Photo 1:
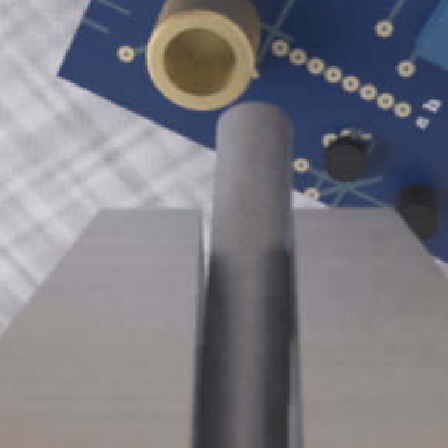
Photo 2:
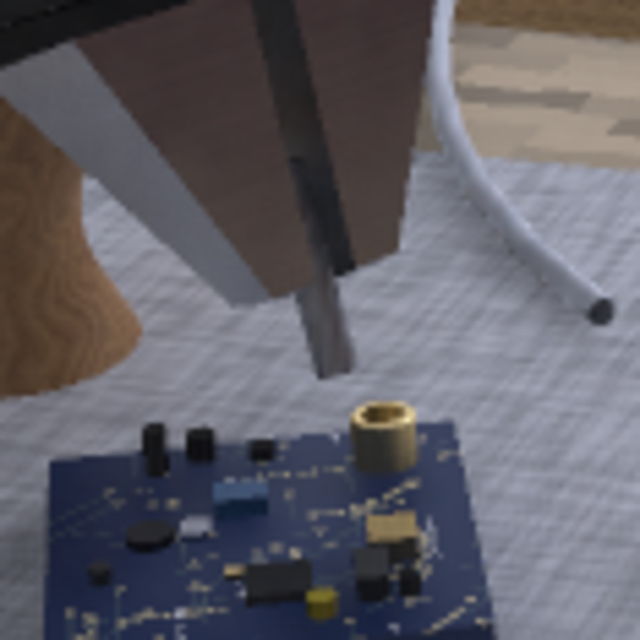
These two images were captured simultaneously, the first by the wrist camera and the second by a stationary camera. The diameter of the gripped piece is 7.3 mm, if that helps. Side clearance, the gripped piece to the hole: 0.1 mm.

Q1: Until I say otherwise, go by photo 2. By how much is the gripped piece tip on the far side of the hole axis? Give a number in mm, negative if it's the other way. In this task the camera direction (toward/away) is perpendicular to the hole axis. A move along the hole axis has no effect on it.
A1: 0
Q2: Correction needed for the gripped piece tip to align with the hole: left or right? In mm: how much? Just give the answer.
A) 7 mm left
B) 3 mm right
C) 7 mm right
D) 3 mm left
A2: C
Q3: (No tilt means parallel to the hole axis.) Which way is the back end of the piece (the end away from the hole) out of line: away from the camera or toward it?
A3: Away from the camera
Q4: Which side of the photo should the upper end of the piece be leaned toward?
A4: The right.
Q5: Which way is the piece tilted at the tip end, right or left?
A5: Right
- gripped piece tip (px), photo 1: (255, 129)
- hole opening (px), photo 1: (199, 62)
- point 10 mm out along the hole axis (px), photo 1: (187, 106)
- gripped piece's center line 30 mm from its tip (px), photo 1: (244, 403)
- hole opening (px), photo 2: (382, 413)
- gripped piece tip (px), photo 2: (338, 372)
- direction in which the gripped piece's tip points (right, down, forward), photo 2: [0.24, 0.97, 0.09]
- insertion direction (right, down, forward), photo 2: [-0.02, 0.95, 0.32]
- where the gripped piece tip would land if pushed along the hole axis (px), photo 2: (341, 418)
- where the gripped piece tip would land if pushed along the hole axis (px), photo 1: (261, 91)
